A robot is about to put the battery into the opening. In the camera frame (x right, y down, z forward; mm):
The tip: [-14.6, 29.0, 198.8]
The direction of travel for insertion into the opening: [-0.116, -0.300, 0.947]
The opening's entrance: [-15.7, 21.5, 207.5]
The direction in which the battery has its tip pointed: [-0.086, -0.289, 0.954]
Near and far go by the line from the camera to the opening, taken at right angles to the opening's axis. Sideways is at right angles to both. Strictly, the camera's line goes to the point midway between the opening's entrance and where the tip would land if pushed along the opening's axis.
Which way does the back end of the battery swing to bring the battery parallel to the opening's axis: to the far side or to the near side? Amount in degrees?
0.9 deg to the far side
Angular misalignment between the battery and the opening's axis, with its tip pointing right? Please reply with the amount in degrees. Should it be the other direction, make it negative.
1.7
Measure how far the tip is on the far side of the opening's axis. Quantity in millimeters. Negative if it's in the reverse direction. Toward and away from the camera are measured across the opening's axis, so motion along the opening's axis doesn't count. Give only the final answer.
4
